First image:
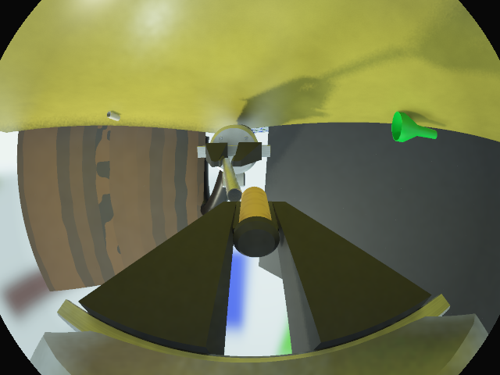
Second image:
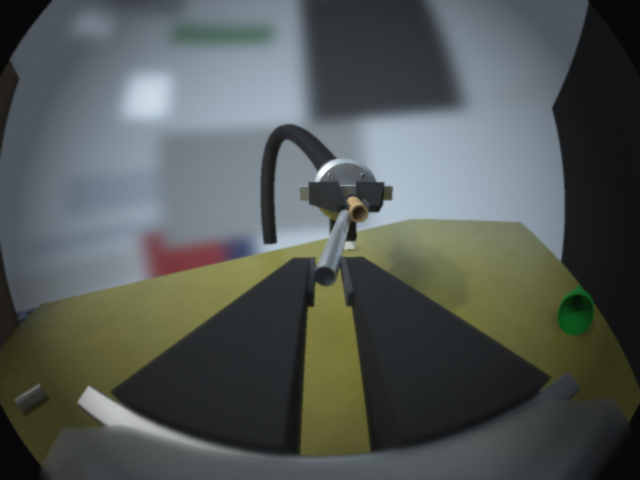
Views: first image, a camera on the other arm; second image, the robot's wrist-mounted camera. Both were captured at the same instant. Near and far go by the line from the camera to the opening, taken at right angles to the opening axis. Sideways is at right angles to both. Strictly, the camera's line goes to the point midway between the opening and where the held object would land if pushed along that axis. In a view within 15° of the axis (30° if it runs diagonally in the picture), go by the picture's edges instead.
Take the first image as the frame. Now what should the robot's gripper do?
Tilt the gripped tube's tail end 11° right, pivoting on its leading end. Shift the gripped tube 10.2 mm right. Then guide it straight in.
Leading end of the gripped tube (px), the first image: [234, 195]
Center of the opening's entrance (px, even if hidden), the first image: [254, 198]
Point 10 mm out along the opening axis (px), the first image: [253, 190]
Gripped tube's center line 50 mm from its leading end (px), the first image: [228, 170]
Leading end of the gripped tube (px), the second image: [345, 215]
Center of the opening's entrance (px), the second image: [359, 213]
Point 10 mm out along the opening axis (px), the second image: [361, 217]
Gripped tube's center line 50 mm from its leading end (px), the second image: [336, 241]
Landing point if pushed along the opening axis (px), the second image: [344, 215]
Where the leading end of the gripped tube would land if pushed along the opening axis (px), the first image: [234, 196]
